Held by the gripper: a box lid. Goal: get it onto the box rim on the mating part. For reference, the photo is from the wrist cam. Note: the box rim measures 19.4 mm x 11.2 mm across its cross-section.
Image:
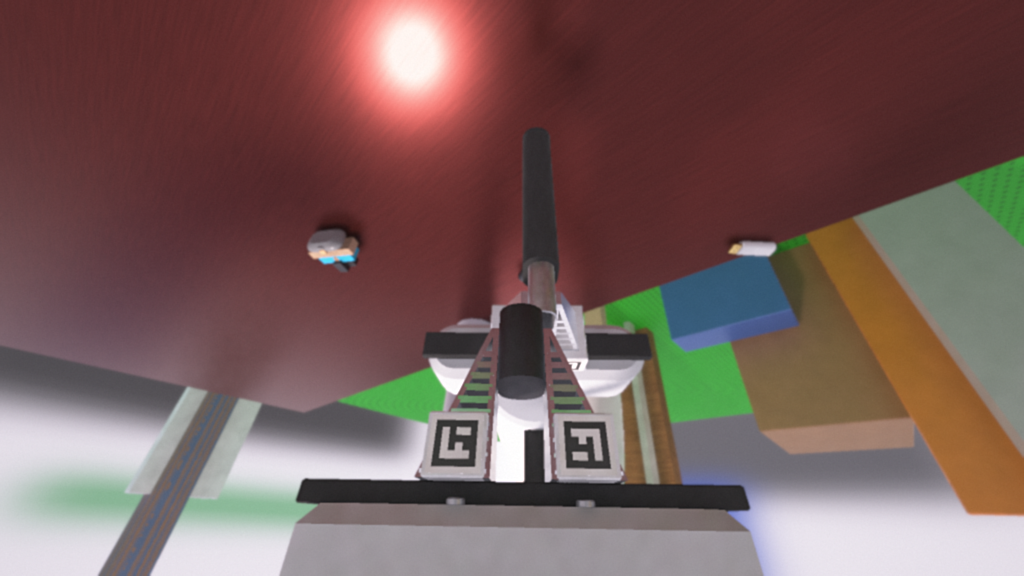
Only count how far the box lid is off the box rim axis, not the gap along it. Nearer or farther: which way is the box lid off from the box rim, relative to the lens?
Nearer
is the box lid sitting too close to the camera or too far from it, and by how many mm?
too close to the camera, 5.7 mm
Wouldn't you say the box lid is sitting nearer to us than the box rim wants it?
Yes
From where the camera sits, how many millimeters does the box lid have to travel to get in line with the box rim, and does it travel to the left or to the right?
8.3 mm, to the right
